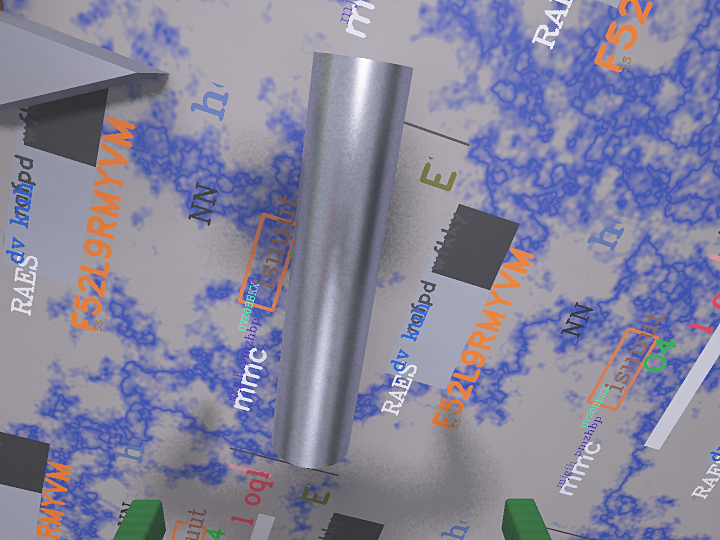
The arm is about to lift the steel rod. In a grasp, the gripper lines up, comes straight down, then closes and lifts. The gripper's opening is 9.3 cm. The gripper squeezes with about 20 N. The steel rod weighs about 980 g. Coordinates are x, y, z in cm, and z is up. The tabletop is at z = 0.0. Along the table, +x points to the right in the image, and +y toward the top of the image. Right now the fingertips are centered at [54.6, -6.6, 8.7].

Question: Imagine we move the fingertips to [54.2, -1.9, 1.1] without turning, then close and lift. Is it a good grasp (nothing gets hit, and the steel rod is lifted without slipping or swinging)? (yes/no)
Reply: yes
